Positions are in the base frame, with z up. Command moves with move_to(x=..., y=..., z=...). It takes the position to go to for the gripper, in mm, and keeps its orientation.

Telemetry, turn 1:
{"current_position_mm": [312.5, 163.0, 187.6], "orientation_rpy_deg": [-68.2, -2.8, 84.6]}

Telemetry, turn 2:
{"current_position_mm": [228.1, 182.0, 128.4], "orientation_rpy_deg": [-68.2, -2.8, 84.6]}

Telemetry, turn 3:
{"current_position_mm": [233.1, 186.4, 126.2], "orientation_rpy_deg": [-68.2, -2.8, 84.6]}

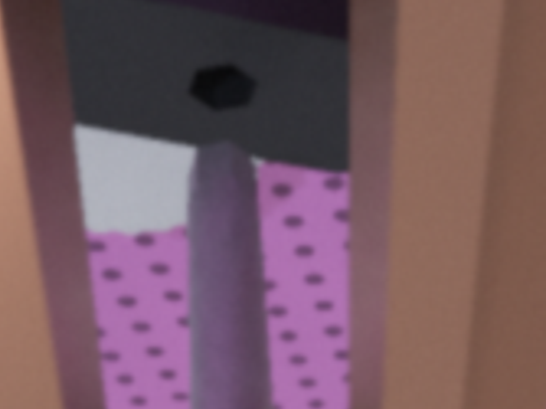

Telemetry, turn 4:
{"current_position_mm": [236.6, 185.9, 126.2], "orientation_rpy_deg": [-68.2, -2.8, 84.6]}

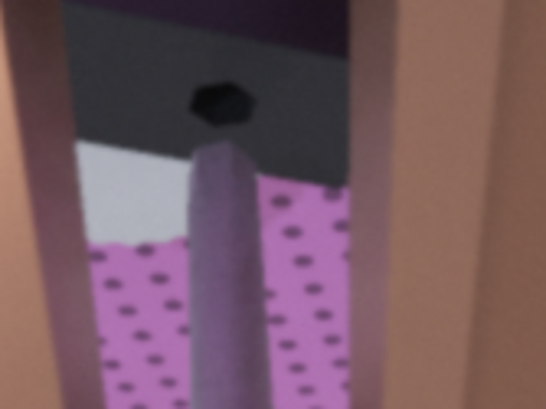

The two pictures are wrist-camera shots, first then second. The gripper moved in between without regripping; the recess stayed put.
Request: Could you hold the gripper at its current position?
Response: move_to(x=236.6, y=185.9, z=126.2)

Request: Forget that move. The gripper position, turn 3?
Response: [233.1, 186.4, 126.2]

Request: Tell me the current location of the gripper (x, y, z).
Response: [236.6, 185.9, 126.2]
